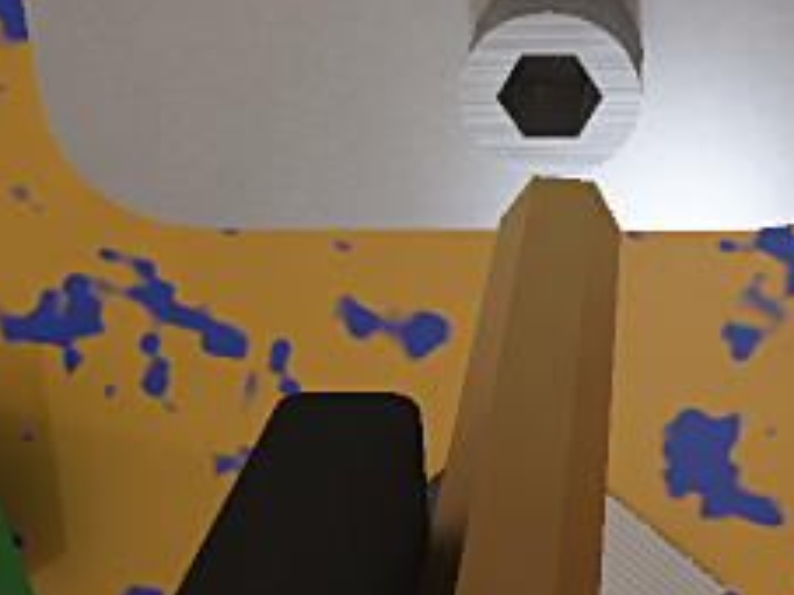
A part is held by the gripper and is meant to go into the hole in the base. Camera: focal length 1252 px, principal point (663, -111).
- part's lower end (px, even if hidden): (561, 220)
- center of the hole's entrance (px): (549, 96)
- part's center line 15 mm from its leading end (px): (537, 391)
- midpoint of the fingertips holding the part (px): (663, 552)
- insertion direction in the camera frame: [0.00, -0.31, 0.95]
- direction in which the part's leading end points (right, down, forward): [0.00, -0.31, 0.95]
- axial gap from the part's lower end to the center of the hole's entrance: 0.0154 m
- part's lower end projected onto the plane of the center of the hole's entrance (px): (577, 100)
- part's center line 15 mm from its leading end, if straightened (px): (537, 391)
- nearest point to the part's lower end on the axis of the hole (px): (527, 215)
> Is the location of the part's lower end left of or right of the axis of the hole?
right
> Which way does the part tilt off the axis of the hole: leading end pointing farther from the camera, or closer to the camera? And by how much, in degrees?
0°
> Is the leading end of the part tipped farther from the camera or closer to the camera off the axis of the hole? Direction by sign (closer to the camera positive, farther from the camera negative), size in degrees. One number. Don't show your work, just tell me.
0
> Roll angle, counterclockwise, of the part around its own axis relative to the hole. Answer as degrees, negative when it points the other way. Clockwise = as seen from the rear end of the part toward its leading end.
-5
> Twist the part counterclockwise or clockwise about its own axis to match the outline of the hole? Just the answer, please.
counterclockwise
